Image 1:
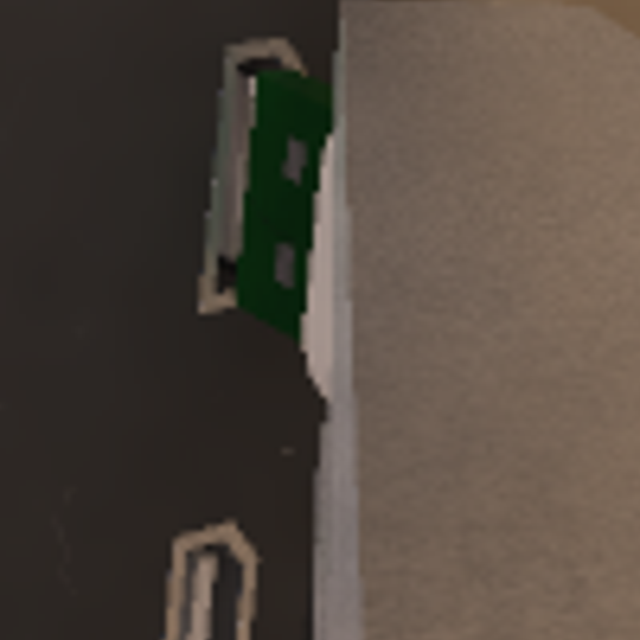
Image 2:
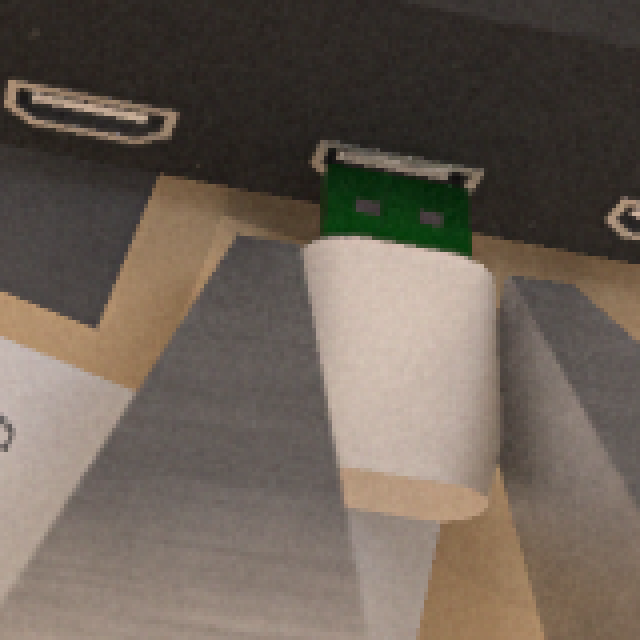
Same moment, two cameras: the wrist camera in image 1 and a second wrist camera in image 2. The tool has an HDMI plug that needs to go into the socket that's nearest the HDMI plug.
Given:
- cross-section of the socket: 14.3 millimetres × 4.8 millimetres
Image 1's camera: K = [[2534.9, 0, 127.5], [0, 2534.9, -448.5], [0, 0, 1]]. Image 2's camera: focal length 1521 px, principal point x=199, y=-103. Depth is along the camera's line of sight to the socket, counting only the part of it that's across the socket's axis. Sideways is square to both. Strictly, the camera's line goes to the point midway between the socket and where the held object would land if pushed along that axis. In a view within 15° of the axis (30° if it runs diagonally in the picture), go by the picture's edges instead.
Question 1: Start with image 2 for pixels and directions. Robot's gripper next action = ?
It's lined up and straight, so guide it straight in.
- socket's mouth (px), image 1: x=257, y=172
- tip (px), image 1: x=271, y=182
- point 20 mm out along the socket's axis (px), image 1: x=497, y=299
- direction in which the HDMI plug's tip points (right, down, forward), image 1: [-0.60, -0.14, 0.79]
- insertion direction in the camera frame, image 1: [-0.60, -0.15, 0.79]
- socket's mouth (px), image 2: x=393, y=173
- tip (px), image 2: x=392, y=185
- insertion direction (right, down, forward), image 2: [0.09, -0.74, 0.67]
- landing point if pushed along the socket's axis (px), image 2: x=392, y=173
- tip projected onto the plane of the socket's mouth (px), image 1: x=256, y=174
